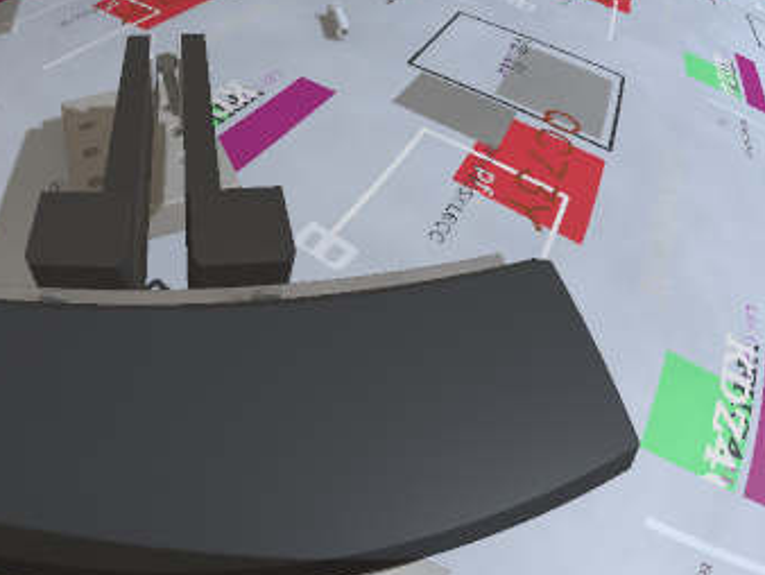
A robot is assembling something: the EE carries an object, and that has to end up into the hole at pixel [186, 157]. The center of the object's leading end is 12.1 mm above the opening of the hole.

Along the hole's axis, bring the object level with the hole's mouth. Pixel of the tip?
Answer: [181, 140]
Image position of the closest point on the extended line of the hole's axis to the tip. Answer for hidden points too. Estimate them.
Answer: [182, 129]
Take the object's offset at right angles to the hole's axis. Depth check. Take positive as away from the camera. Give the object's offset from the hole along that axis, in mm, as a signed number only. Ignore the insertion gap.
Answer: +9
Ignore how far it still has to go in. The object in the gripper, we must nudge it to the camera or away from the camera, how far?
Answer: To the camera, 9 mm.
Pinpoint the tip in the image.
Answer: [177, 112]
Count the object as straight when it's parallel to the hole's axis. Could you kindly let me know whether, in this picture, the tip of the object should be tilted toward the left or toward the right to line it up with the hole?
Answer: The tip should be tilted toward the left.
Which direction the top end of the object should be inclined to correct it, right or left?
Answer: It should be inclined to the right.
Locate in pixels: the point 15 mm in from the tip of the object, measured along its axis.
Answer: [168, 74]
